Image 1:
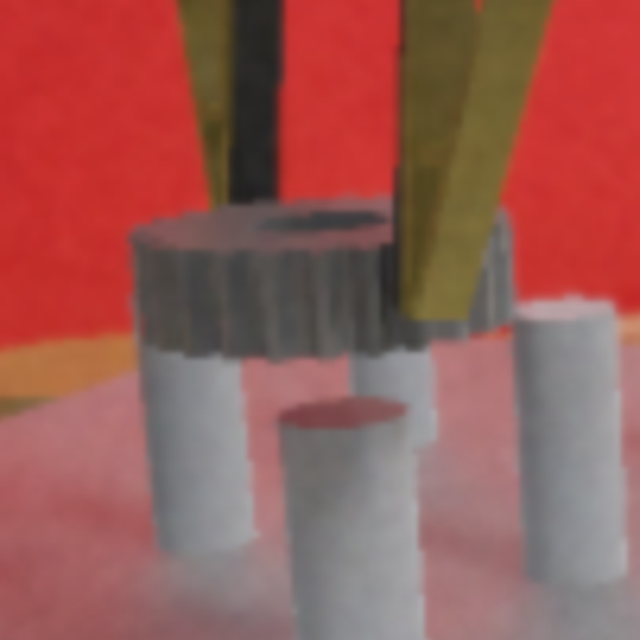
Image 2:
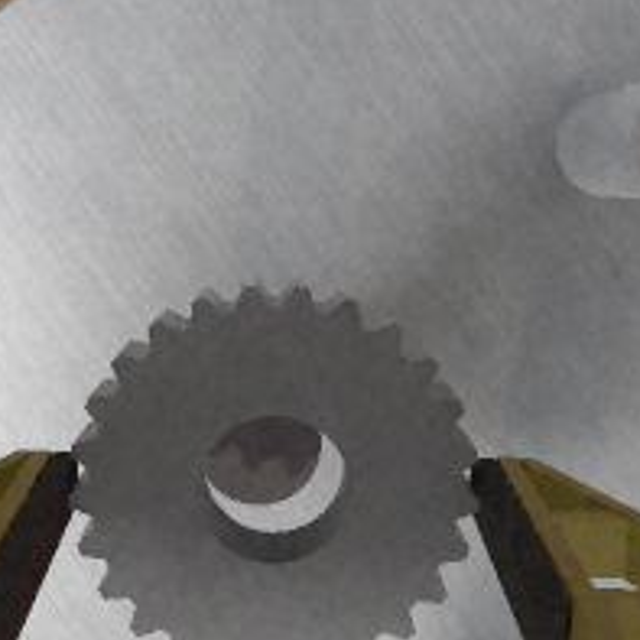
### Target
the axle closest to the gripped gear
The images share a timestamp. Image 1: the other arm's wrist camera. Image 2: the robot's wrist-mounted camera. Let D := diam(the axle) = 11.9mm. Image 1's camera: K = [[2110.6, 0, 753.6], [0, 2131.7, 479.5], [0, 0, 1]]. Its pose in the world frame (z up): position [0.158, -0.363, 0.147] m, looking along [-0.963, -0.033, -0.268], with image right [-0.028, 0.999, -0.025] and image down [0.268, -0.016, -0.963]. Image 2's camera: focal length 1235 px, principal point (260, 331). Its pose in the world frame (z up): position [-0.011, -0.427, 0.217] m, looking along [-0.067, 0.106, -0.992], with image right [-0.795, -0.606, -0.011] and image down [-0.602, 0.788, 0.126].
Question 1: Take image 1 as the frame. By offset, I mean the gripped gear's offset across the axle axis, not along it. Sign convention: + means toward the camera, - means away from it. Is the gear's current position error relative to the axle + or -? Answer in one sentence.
The error is -.
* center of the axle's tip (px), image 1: (343, 412)
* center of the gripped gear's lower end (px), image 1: (330, 322)
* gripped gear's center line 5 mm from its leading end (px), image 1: (325, 267)
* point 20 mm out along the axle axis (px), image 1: (325, 188)
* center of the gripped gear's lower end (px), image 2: (273, 464)
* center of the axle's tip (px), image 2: (258, 444)
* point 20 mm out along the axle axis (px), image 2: (255, 499)
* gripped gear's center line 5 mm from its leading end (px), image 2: (273, 478)
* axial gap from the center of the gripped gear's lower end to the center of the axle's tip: 8 mm
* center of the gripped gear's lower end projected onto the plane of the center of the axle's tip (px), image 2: (273, 444)
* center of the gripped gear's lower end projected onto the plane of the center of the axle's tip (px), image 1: (337, 409)
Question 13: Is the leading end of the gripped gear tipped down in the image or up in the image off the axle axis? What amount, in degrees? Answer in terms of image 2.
0°
